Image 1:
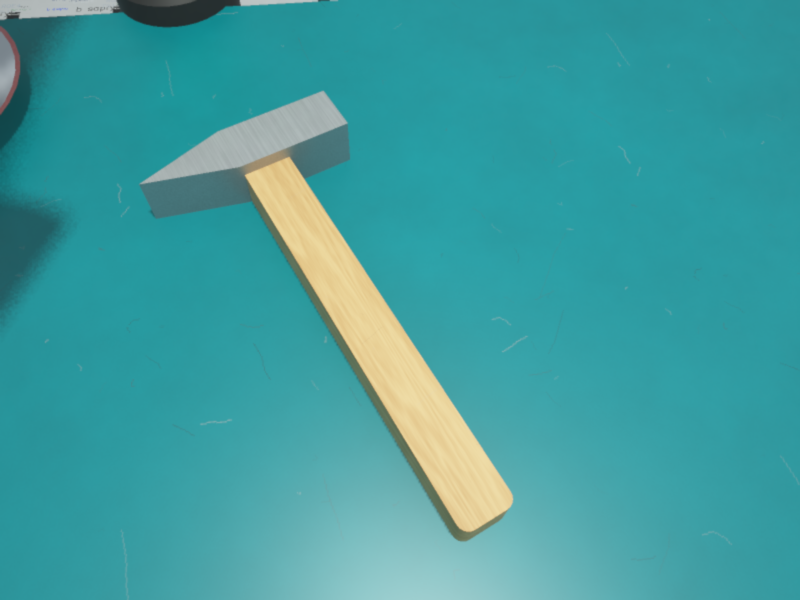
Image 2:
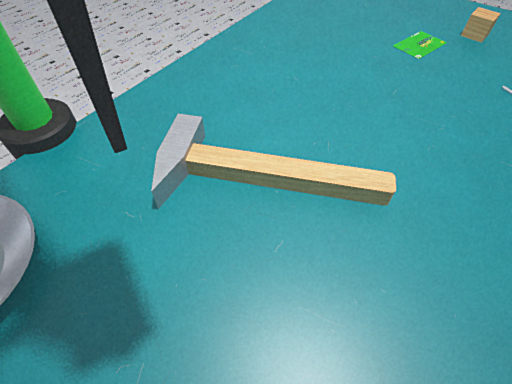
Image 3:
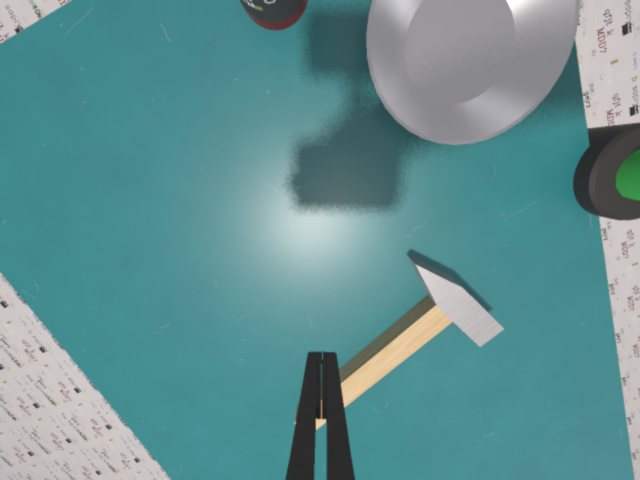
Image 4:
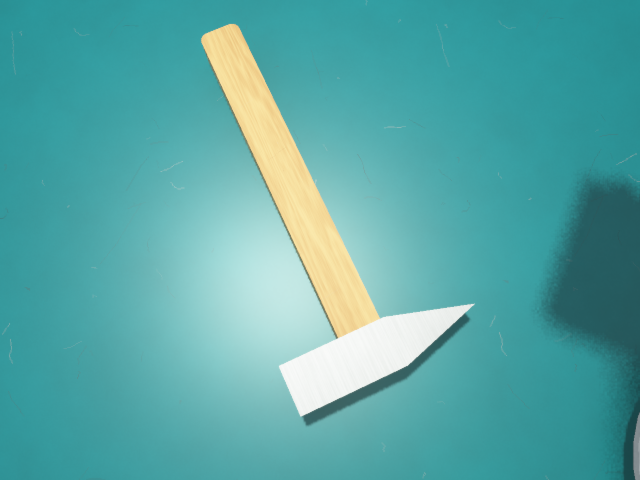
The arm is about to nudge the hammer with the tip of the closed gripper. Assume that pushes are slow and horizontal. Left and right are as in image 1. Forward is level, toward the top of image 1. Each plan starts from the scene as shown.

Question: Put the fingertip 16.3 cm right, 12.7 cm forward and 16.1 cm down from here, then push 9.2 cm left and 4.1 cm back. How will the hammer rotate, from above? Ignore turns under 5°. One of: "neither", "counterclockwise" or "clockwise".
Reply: clockwise

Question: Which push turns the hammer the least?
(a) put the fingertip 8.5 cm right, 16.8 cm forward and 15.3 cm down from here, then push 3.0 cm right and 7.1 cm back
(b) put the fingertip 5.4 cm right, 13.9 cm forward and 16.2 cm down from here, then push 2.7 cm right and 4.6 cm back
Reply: (a)

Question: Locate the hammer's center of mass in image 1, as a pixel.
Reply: (274, 171)

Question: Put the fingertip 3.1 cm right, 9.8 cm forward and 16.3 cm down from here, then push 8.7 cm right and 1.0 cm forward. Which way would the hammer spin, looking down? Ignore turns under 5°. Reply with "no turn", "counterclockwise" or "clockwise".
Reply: counterclockwise

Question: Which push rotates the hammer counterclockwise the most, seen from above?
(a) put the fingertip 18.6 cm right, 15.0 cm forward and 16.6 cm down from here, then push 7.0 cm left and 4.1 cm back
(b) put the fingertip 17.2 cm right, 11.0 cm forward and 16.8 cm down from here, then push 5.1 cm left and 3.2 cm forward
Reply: (b)

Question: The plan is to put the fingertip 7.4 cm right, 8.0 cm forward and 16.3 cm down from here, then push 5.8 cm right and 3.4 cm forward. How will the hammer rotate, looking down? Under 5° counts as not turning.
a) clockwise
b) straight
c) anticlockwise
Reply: c
